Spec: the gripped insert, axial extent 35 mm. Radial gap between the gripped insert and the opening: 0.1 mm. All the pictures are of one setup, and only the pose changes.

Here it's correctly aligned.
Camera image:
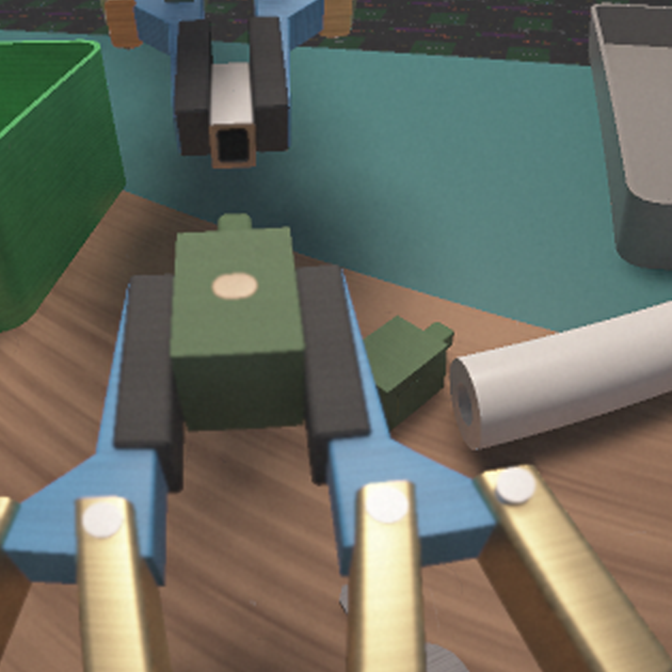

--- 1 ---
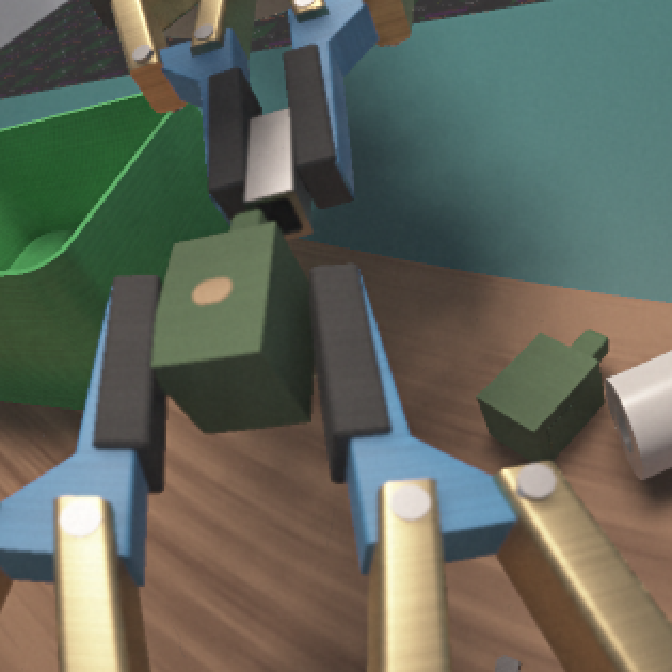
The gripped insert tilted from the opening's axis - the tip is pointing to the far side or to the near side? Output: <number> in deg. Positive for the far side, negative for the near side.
-2
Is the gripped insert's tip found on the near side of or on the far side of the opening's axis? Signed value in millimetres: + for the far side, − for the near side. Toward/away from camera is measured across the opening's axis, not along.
1.4
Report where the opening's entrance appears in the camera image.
(279, 218)

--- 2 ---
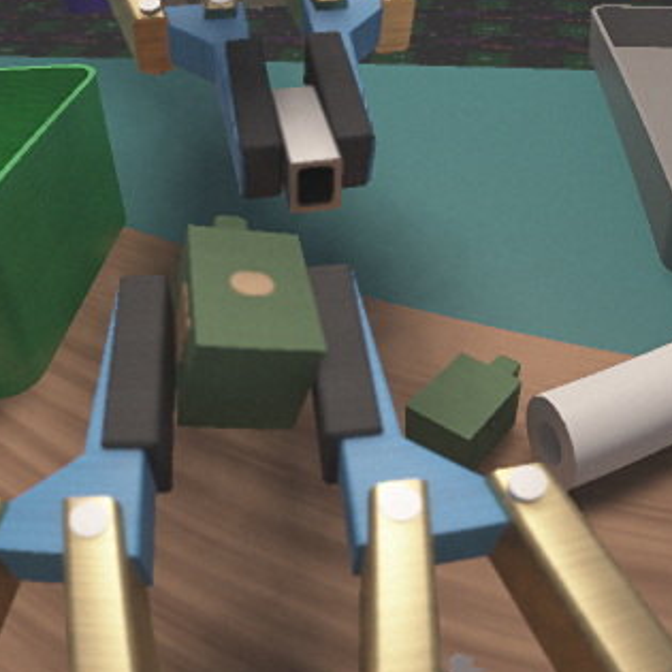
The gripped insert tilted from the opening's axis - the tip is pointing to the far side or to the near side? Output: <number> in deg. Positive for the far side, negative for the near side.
0
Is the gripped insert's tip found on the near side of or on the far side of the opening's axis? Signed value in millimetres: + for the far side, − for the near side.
5.2
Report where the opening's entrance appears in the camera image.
(315, 186)

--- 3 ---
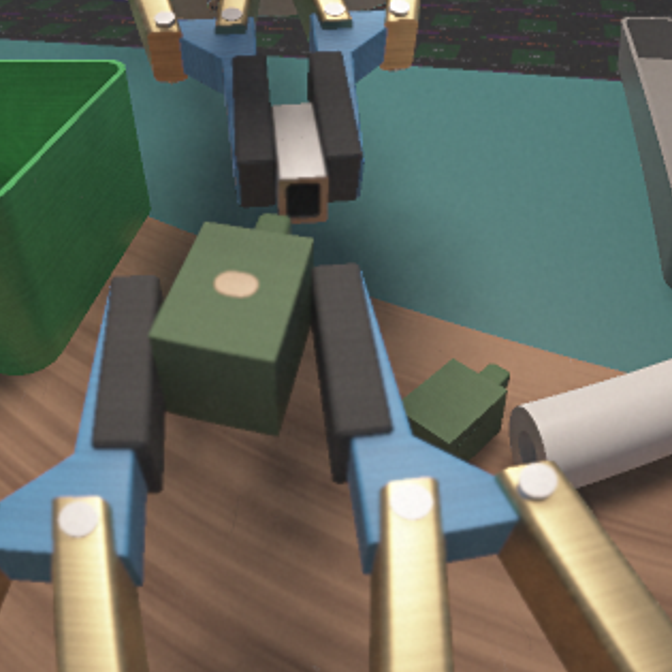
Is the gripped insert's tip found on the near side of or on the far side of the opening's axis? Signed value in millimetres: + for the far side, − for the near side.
-1.2
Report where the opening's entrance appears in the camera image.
(303, 200)

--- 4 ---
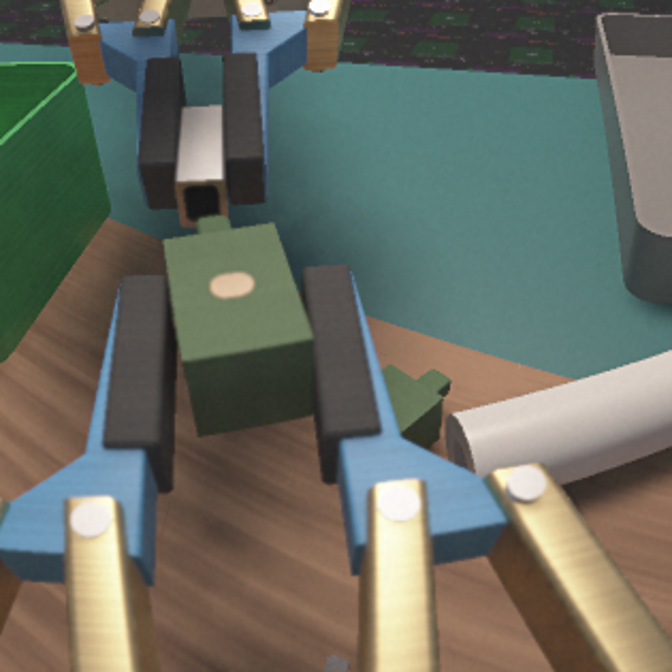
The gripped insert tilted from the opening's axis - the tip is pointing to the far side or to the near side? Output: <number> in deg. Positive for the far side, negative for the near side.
1
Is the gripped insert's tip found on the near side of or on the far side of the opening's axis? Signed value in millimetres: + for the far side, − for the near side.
-0.3
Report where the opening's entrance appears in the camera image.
(202, 203)

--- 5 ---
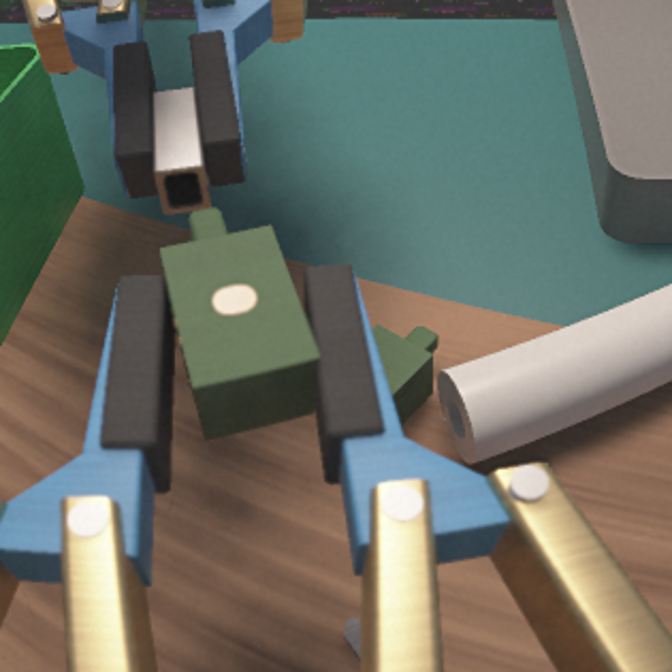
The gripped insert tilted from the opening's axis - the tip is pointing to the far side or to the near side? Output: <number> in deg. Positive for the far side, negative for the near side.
-5
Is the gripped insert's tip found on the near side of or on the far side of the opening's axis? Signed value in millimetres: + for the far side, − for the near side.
-1.2
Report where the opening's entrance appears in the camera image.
(183, 190)

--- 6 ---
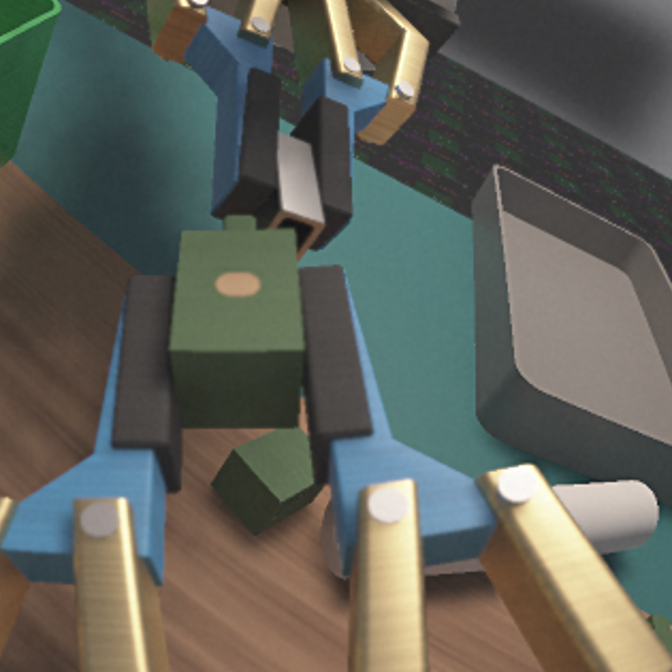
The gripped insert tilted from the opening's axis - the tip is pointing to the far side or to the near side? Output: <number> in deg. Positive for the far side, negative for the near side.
1
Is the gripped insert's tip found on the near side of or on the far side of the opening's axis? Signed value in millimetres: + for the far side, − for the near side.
-4.6
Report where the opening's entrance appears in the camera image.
(289, 237)
